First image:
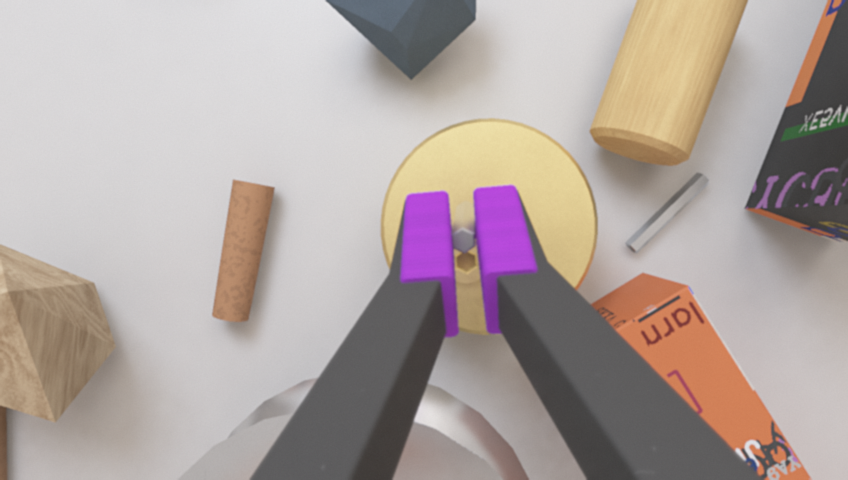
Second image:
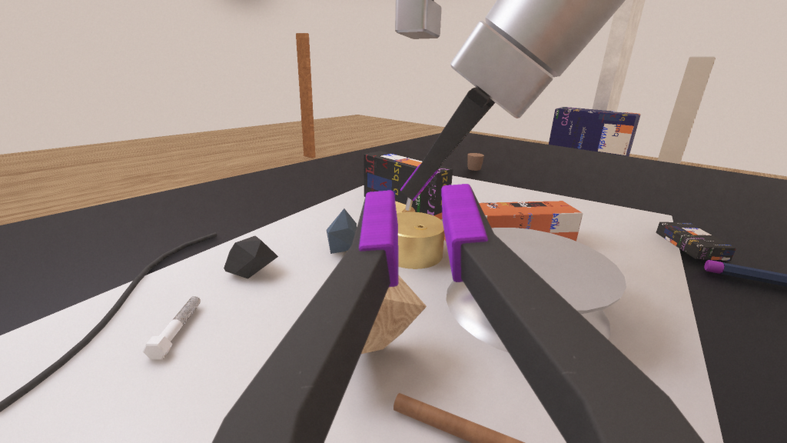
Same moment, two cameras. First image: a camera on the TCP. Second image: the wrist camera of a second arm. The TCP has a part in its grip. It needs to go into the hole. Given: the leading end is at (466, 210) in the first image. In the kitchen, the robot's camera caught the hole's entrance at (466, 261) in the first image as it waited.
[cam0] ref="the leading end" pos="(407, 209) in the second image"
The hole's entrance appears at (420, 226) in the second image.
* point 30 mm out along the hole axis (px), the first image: (467, 271)
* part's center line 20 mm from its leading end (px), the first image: (464, 227)
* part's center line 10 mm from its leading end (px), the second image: (410, 200)
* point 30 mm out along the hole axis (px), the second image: (422, 195)
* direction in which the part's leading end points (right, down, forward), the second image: [-0.20, 0.85, 0.48]
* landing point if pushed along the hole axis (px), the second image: (407, 223)
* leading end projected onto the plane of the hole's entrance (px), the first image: (465, 211)
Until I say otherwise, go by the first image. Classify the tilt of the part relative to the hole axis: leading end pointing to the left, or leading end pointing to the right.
right
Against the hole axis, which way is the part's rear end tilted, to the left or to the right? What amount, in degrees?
left, 2°
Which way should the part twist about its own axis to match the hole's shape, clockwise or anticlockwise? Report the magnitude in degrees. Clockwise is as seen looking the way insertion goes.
0°
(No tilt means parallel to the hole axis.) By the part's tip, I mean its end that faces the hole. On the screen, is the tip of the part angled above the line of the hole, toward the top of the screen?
Yes
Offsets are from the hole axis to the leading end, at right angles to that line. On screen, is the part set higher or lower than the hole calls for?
higher
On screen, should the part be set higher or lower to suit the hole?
lower
